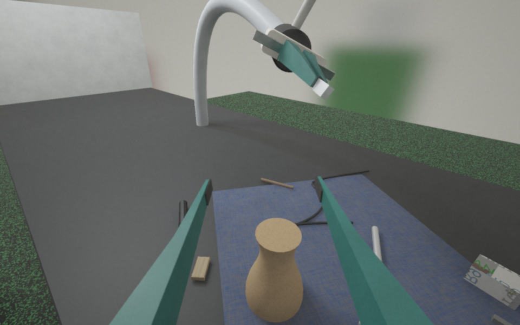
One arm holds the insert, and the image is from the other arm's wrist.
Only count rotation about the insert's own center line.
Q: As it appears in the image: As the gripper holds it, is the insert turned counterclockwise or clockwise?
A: Clockwise
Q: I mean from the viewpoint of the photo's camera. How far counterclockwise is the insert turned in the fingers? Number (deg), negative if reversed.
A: -8
